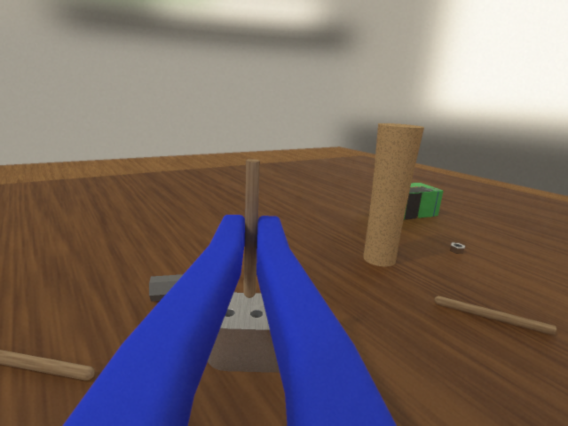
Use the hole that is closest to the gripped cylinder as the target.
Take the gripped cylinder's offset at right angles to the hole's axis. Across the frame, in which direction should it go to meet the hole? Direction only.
right

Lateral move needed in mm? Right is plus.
3 mm
